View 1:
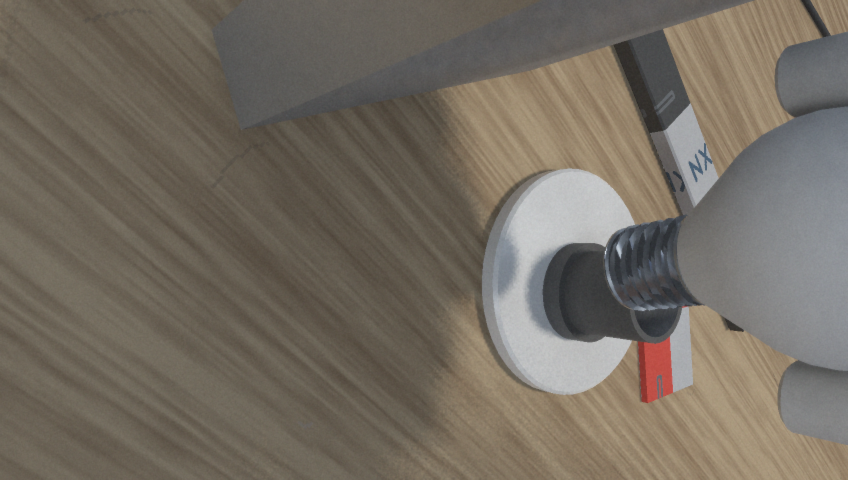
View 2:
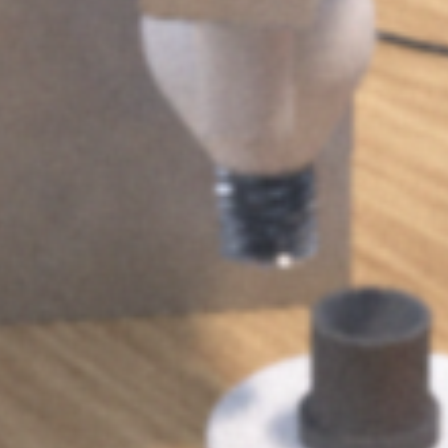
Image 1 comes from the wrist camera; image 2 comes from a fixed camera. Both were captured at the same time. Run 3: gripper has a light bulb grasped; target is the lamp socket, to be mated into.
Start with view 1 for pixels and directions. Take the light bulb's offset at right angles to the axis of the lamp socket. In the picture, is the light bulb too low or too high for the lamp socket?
It's too high in the picture.

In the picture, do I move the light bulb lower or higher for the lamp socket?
Move it lower in the picture.

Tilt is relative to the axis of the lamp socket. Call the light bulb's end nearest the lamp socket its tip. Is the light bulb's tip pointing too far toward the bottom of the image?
Yes

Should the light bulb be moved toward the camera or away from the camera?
away from the camera

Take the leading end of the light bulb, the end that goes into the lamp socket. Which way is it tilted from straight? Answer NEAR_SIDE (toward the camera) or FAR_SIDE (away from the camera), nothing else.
FAR_SIDE

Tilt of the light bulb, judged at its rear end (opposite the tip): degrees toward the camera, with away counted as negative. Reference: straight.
4.4°
